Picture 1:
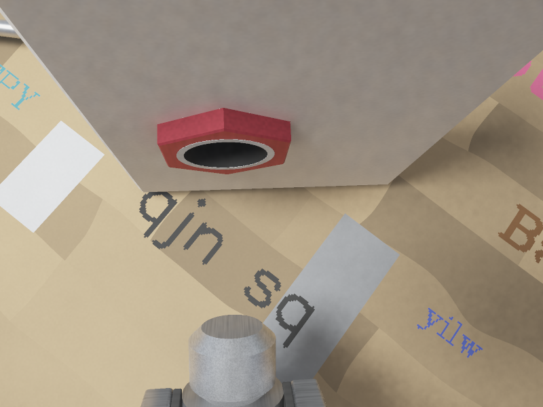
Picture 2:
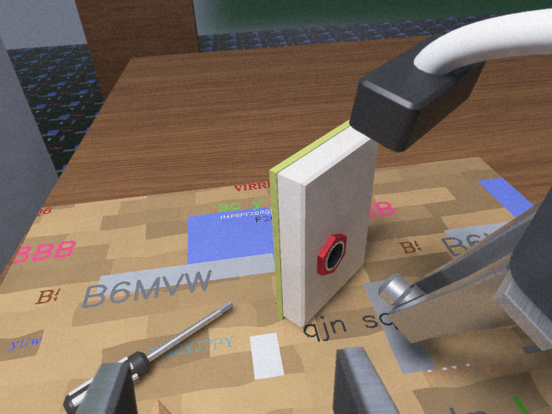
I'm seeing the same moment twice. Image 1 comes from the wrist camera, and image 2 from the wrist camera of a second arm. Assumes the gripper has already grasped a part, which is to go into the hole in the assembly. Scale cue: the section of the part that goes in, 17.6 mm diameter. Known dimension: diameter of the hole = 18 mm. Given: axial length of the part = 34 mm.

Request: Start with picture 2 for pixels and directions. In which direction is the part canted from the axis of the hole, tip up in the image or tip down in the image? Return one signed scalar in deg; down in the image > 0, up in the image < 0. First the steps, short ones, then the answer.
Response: Tip at [385, 281]
10 mm back along its center line: [398, 293]
If it were straight, that would be at [400, 289]
The difference has a component of 4.4 px down in the image
At about 1.7 px/mm, that's 4.4 / 1.7 = 2.6 mm
Its back end leans asin(2.6 / 10) = 15° that way, so its tip points up in the image
Answer: -15
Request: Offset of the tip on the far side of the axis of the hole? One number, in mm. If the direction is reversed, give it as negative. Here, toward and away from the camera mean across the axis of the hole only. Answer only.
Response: 0.0
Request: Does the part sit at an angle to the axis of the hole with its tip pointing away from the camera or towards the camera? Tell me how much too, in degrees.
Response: Towards, 15°
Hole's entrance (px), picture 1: [225, 155]
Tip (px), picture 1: [232, 325]
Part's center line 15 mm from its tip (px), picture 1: [233, 395]
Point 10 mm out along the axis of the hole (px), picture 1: [227, 200]
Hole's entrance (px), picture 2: [335, 255]
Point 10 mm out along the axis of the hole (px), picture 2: [348, 262]
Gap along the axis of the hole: 35.9 mm
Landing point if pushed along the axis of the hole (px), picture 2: [335, 255]
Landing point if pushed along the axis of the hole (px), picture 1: [226, 155]
